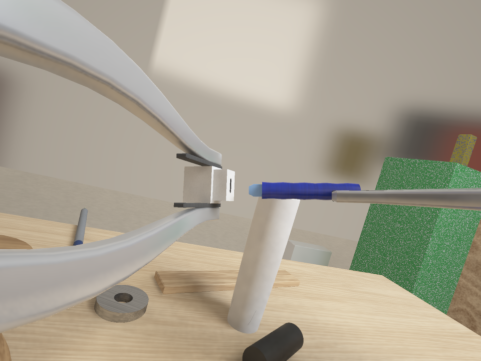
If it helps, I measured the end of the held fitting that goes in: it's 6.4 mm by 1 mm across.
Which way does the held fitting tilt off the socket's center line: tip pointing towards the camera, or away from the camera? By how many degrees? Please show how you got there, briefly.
If it were straight, the held fitting would be seen about 72° from end-on
It's seen about 87° from end-on
Its tail end leans 87 - 72 = 15° away from the camera, so its tip points towards the camera
So: towards, 15°
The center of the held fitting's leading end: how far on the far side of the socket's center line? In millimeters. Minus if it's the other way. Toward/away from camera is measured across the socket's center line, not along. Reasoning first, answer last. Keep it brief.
Tip at [248, 190], socket at [230, 185]
Gap along the axis ≈ 9.6 mm
Pushed straight in, it lands at [231, 189]
Its miss has a component of 0.6 px away from the camera
Scale that way ≈ 0.72 px/mm
Offset = 0.6 / 0.72 = 0.8 mm
So: 0.8
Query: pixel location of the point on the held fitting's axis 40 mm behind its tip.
[329, 191]
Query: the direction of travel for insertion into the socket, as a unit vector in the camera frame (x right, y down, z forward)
[-0.94, -0.01, 0.34]
